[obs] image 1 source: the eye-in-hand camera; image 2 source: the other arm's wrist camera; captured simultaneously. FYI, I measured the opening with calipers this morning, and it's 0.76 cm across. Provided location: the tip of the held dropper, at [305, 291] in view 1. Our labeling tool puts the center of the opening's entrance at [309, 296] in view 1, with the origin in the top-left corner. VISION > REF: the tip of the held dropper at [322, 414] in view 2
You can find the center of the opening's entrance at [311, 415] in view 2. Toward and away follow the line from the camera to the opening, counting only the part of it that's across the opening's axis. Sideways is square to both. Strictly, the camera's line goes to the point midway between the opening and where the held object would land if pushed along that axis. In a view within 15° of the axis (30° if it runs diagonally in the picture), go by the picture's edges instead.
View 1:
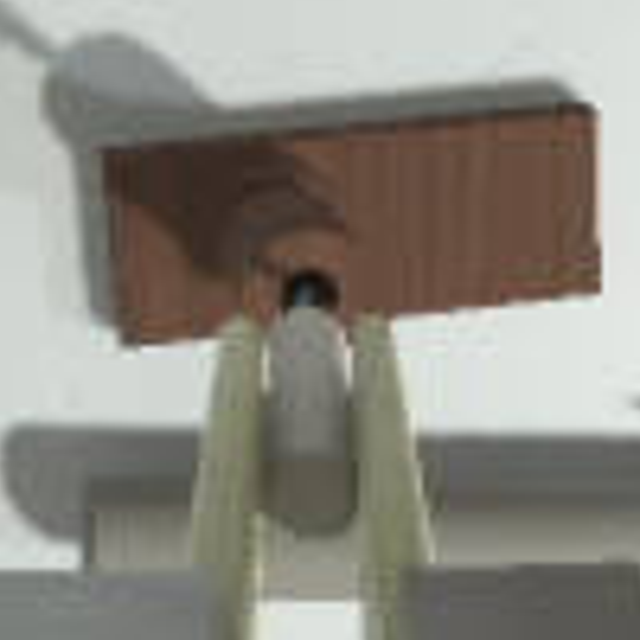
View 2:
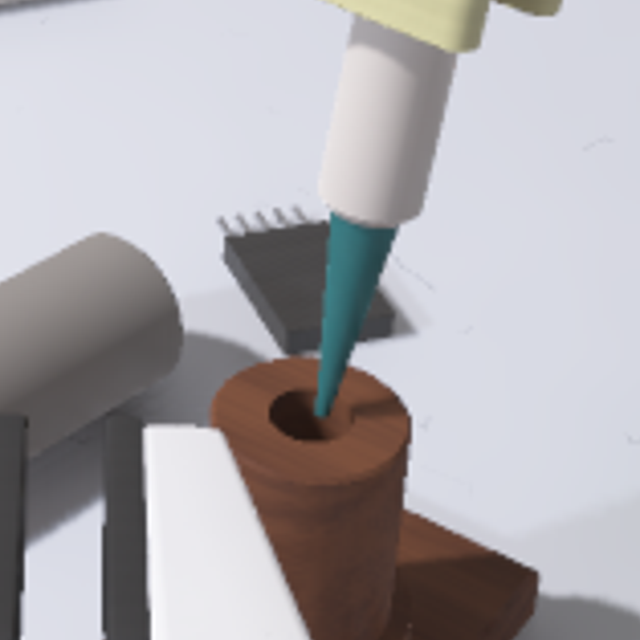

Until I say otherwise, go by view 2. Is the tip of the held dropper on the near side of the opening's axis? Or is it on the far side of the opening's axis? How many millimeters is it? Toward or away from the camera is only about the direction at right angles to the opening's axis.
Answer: 0.0 mm
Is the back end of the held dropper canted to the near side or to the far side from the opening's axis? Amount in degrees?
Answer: 7° to the far side
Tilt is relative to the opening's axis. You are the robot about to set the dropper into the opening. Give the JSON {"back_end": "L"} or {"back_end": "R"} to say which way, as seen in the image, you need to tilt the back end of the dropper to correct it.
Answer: {"back_end": "L"}
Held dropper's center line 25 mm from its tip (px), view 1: [306, 356]
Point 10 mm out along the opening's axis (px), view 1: [323, 322]
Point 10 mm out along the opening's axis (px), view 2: [319, 321]
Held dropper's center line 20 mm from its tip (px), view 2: [367, 211]
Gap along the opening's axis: 0.2 mm
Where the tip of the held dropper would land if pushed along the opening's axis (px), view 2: [322, 416]
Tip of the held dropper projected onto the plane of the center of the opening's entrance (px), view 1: [305, 290]
